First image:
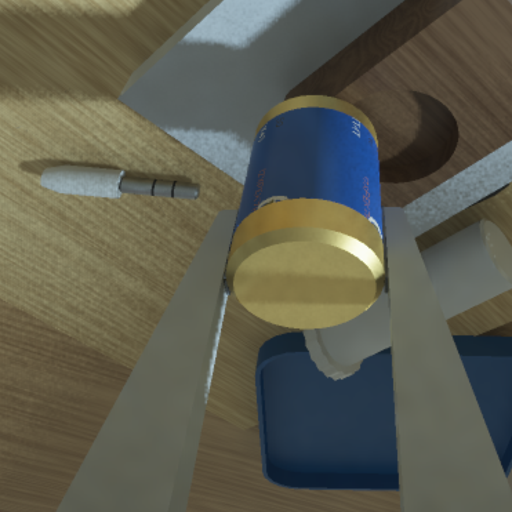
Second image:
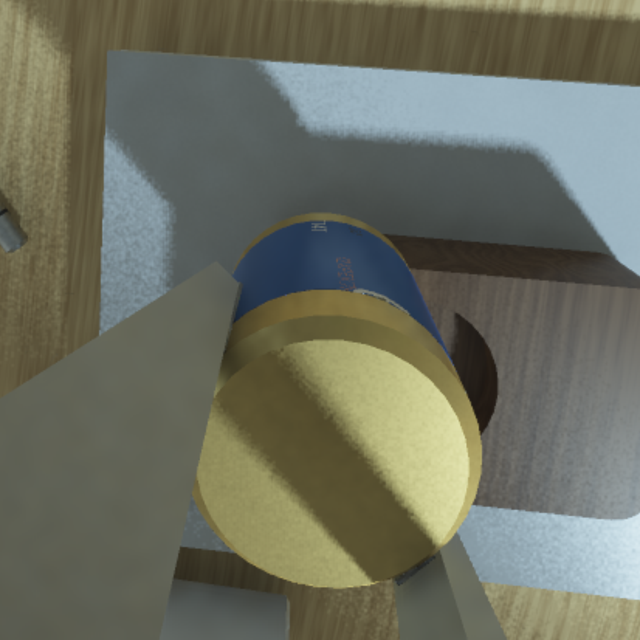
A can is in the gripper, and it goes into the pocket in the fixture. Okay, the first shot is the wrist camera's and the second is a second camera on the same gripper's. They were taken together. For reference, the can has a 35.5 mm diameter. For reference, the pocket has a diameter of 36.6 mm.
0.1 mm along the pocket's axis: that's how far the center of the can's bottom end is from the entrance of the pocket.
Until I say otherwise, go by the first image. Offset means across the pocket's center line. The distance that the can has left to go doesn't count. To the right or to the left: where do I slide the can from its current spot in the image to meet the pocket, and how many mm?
To the right, 23.5 mm

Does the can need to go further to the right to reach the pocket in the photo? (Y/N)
Y

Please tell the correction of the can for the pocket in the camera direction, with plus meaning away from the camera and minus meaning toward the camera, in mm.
+0.6 mm

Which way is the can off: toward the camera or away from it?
Toward the camera, 0.6 mm.

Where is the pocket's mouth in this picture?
[396, 139]

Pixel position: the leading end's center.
[316, 138]

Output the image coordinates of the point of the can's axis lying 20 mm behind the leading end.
[312, 190]

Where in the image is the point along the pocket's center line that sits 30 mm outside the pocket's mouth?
[404, 221]

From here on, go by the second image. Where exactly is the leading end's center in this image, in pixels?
[321, 299]

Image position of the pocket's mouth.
[401, 386]

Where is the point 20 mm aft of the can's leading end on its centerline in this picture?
[323, 349]

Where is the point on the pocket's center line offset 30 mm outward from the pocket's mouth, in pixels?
[432, 496]

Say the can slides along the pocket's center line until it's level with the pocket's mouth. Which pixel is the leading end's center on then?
[321, 299]

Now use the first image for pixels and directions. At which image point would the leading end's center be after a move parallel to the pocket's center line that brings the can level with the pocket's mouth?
[316, 138]

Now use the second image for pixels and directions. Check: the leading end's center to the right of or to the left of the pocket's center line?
left

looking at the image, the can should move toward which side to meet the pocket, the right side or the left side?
the right side
